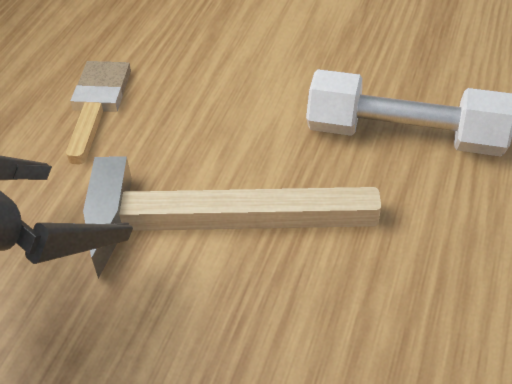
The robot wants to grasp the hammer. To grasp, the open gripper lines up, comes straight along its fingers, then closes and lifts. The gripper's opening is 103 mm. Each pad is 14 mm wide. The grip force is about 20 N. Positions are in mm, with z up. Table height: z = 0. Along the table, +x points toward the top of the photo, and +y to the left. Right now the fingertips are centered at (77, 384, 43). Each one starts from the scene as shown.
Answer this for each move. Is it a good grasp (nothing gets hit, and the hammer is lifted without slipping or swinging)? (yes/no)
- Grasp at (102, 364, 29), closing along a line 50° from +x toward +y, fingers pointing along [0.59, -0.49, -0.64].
no
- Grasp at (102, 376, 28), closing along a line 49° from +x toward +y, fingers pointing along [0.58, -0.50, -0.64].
no
